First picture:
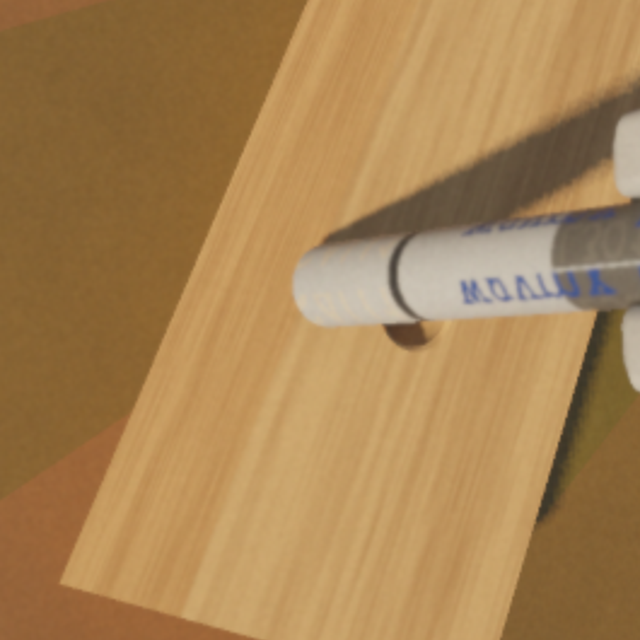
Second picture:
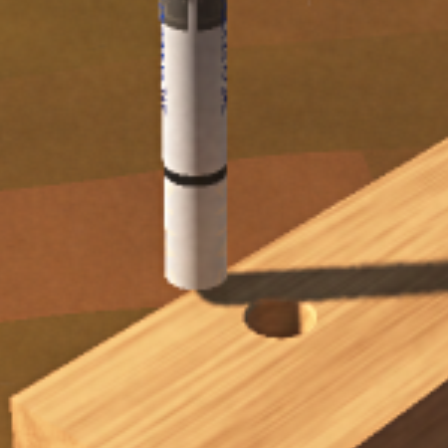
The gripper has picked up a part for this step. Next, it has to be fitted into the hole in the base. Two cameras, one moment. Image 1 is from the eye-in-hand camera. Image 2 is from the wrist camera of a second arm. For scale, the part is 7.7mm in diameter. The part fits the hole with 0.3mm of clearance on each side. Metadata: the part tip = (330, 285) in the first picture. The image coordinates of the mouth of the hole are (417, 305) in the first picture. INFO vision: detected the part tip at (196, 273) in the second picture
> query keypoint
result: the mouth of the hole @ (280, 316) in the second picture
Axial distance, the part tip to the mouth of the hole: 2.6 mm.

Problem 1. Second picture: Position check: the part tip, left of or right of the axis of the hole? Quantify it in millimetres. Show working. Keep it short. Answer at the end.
Tip at (196, 273), hole at (280, 316)
Gap along the axis ≈ 2.6 mm
Pushed straight in, it lands at (196, 290)
Its miss has a component of 83.0 px left
Scale that way ≈ 7.99 px/mm
Offset = 83.0 / 7.99 = 10.4 mm
Final answer: left, 10.4 mm
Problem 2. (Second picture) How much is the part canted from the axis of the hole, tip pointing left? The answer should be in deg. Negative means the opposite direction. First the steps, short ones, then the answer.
Tip at (196, 273)
30 mm back along its center line: (194, 56)
If it were straight, that would be at (193, 60)
The difference has a component of 0.7 px right
At about 8.5 px/mm, that's 0.7 / 8.5 = 0.1 mm
Its back end leans asin(0.1 / 30) = 0° that way
Final answer: 0
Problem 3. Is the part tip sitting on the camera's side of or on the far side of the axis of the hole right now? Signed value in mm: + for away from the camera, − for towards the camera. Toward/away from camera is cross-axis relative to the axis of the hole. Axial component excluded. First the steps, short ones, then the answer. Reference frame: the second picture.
The second picture: tip at (196, 273), hole at (280, 316)
The first picture: tip at (330, 285), hole at (417, 305)
Let g be the gap along the axis, d the offset away from the second picture's camera, and s the offset to the right in the second picture
s ≈ -10.4 mm
In the second picture it looks 5.3 mm out along the axis: 0.82 g + 0.57 d + 0.02 s = 5.3
In the first picture it looks -2.0 mm across the axis (down is positive): -0.94 d - 0.33 s = -2.0
Solving: g = 2.7 mm, d = 5.8 mm
Final answer: 5.8
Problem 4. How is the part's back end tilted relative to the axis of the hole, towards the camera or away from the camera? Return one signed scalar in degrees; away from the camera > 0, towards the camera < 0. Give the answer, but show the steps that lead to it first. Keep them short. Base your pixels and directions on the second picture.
Tip at (196, 273)
30 mm back along its center line: (194, 56)
If it were straight, that would be at (193, 60)
The difference has a component of 3.8 px away from the camera
At about 3.84 px/mm, that's 3.8 / 3.84 = 1.0 mm
Its back end leans asin(1.0 / 30) = 2° that way, so its tip points towards the camera
Final answer: 2
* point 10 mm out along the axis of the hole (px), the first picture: (481, 303)
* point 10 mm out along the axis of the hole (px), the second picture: (280, 248)
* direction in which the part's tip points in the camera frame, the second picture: [-0.01, 0.88, 0.48]
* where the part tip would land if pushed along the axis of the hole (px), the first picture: (314, 285)
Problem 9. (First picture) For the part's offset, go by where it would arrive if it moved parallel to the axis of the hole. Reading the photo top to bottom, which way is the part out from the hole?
Toward the top
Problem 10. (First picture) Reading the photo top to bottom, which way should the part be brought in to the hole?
Toward the bottom
